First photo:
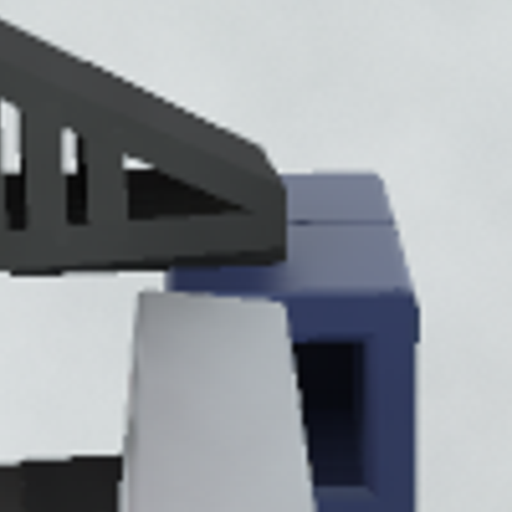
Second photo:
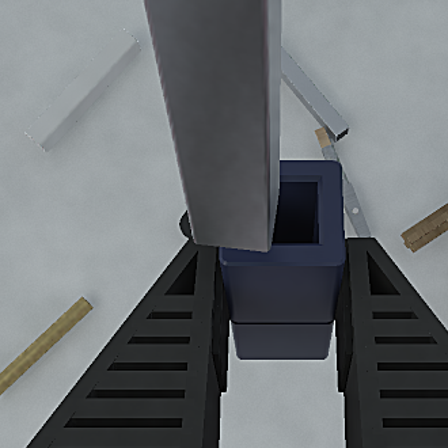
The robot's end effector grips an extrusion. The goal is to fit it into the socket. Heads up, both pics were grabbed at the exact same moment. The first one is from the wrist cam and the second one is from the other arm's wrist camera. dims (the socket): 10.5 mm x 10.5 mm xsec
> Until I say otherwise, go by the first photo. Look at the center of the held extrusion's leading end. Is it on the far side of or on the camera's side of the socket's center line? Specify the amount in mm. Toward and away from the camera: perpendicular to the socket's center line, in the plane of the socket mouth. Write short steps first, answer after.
The first photo: tip at [205, 370], socket at [291, 418]
The second photo: tip at [237, 214], socket at [282, 209]
Let g be the gap along the axis, d the offset away from the first photo's camera, and s the offset to the right in the first photo
s ≈ -5.7 mm
In the first photo it looks -3.7 mm out along the axis: 0.28 g + 0.96 d + 0.05 s = -3.7
In the second photo it looks -0.6 mm out along the axis: 0.52 g + 0.02 d + 0.85 s = -0.6
Solving: g = 8.4 mm, d = -6.0 mm
Answer: Camera's side, 6.0 mm

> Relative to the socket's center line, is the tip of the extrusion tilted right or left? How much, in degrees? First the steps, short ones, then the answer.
Tip at [205, 370]
20 mm back along its center line: [208, 464]
If it were straight, that would be at [204, 460]
The difference has a component of 3.7 px right
At about 16.76 px/mm, that's 3.7 / 16.76 = 0.2 mm
Its back end leans asin(0.2 / 20) = 1° that way, so its tip points left
Answer: Left, 1 degree

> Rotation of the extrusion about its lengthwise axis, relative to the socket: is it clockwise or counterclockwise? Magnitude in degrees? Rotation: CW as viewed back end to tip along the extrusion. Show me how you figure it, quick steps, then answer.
Across its tip, its midline runs from [129, 363] to [279, 377]
Matched to the socket, that would run from [129, 372] to [280, 368]
So it's rolled about 7° clockwise
Answer: Clockwise, 7 degrees

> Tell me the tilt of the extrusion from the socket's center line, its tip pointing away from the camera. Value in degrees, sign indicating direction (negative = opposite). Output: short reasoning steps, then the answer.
Tip at [205, 370]
20 mm back along its center line: [208, 464]
If it were straight, that would be at [204, 460]
The difference has a component of 3.8 px away from the camera
At about 16.26 px/mm, that's 3.8 / 16.26 = 0.2 mm
Its back end leans asin(0.2 / 20) = 1° that way, so its tip points towards the camera
Answer: -1
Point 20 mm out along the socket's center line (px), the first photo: [300, 508]
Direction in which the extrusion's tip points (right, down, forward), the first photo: [-0.01, -0.47, 0.88]
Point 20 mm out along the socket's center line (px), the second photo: [282, 119]
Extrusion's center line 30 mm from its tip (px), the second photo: [221, 38]
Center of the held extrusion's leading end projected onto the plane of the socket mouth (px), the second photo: [240, 245]
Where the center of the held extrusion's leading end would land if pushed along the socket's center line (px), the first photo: [205, 337]

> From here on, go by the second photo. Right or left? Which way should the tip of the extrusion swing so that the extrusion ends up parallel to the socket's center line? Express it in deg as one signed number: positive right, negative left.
+1
